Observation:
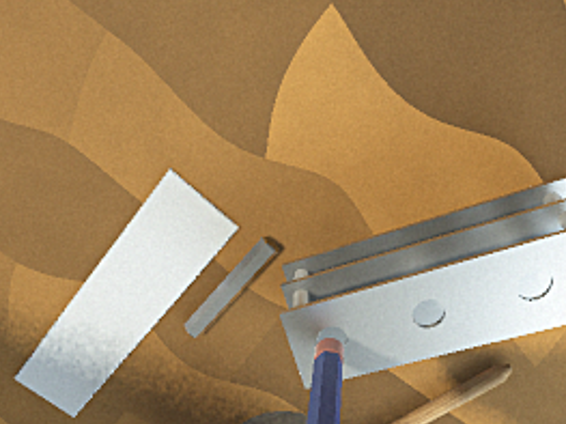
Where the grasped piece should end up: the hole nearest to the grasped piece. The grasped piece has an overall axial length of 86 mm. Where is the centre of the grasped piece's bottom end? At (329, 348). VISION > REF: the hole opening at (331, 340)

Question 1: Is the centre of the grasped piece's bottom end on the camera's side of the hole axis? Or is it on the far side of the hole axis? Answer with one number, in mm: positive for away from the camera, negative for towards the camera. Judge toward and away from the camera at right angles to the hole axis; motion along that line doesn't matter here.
0.7
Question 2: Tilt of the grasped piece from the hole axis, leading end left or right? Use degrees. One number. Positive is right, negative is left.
4
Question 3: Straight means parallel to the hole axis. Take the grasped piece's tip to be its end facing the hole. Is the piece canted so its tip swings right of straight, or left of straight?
Right
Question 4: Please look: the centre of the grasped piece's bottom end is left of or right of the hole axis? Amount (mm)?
0.9 mm left
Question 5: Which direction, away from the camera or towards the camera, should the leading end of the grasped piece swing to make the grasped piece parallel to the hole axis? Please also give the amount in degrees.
1° towards
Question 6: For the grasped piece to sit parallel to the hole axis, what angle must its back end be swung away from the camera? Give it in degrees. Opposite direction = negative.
1
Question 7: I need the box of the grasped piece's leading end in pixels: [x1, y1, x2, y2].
[318, 339, 340, 358]
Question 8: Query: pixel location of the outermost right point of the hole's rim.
(347, 338)
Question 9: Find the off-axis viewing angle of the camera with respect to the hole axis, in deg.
30
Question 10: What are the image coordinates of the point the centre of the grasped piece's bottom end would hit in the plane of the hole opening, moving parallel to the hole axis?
(329, 342)
